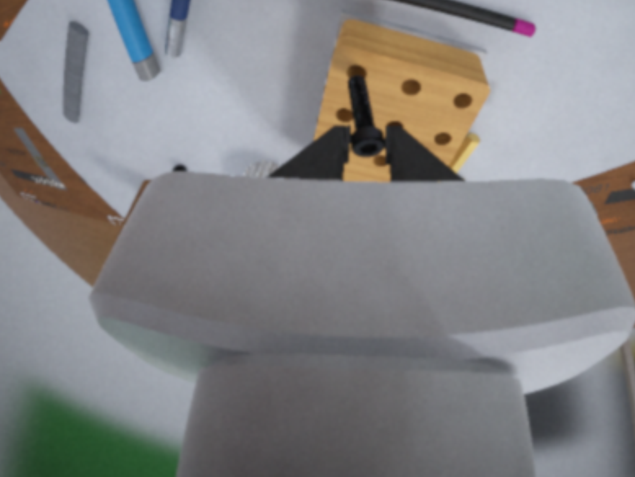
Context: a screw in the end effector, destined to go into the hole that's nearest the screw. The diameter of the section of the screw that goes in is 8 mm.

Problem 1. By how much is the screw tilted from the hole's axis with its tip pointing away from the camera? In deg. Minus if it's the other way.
-7
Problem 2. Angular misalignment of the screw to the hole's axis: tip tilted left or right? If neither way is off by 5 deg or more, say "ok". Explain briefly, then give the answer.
Tip at (356, 81)
30 mm back along its center line: (367, 139)
If it were straight, that would be at (347, 129)
The difference has a component of 21.3 px right
At about 2.81 px/mm, that's 21.3 / 2.81 = 7.6 mm
Its back end leans asin(7.6 / 30) = 15° that way, so its tip points left
Answer: left
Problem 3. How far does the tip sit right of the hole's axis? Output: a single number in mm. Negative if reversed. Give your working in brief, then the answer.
Tip at (356, 81), hole at (356, 73)
Gap along the axis ≈ 6.1 mm
Pushed straight in, it lands at (358, 73)
Its miss has a component of 1.4 px right
Scale that way ≈ 2.33 px/mm
Offset = 1.4 / 2.33 = 0.6 mm
Answer: 0.6
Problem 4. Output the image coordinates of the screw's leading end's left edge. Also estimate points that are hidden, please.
(347, 81)
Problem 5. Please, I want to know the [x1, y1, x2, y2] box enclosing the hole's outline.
[346, 64, 366, 82]
